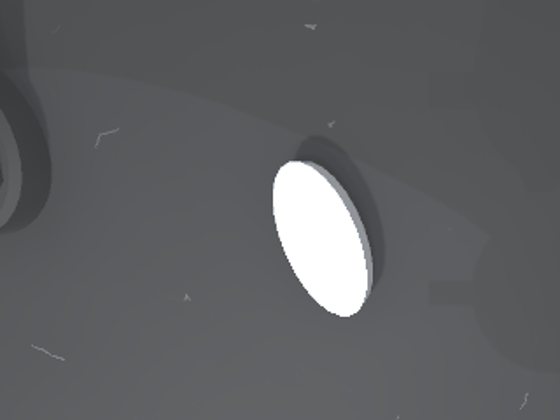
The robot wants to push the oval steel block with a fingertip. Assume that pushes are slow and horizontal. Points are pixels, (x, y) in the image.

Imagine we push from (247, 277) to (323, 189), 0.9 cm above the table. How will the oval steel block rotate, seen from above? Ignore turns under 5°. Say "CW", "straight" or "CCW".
CW
